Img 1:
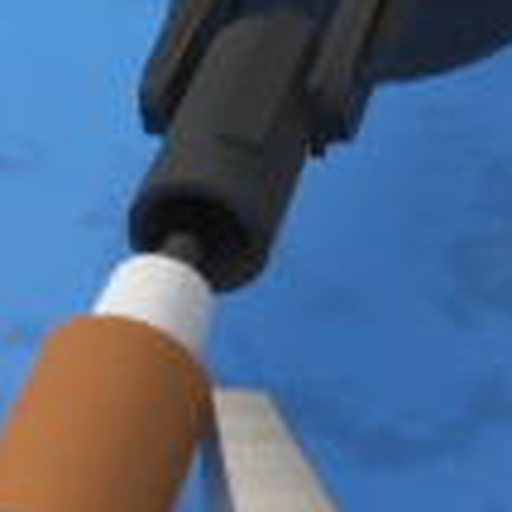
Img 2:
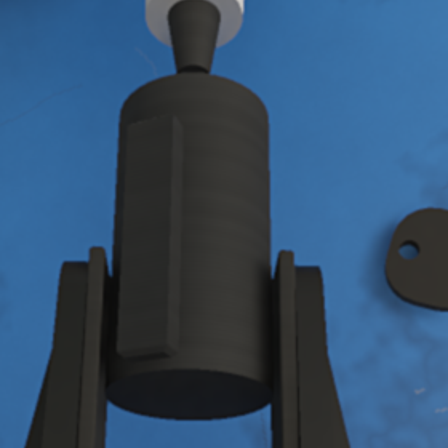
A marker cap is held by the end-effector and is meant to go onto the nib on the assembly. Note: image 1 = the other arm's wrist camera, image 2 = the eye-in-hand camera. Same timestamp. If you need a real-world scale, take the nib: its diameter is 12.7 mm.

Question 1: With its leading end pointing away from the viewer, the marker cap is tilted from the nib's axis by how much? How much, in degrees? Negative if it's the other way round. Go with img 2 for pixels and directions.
0

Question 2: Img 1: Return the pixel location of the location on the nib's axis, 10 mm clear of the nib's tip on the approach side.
(208, 192)

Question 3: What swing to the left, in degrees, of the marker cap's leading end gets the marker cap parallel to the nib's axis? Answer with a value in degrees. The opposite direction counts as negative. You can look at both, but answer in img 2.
0

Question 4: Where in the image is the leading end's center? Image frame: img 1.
(195, 240)

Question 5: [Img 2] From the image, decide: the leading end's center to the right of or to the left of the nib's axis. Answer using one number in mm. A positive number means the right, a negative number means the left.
0.2

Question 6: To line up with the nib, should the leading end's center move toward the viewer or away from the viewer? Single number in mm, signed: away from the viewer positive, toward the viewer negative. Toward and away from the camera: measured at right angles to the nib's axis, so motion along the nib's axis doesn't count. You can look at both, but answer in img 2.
-2.5

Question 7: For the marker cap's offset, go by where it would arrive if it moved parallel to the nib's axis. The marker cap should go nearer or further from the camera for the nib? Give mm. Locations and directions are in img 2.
Nearer, 2.5 mm.

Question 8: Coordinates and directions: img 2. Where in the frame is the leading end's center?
(194, 120)

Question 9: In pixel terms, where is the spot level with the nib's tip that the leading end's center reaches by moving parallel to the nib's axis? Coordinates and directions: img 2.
(194, 90)

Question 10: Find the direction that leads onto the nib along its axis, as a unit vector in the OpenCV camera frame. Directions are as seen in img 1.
[-0.36, 0.75, -0.56]

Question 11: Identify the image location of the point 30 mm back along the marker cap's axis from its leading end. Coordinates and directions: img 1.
(260, 91)

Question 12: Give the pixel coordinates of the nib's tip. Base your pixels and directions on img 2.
(193, 76)

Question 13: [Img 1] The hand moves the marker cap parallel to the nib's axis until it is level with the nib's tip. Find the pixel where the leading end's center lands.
(185, 264)

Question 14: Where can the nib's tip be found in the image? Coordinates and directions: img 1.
(184, 247)

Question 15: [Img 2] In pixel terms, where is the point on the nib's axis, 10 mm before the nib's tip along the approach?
(192, 150)

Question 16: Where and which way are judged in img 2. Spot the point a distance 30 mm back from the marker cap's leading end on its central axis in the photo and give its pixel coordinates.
(189, 364)

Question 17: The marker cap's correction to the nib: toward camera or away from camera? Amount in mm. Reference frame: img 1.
Toward camera, 2.4 mm.

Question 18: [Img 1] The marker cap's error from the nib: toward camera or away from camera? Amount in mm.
Away from camera, 2.4 mm.
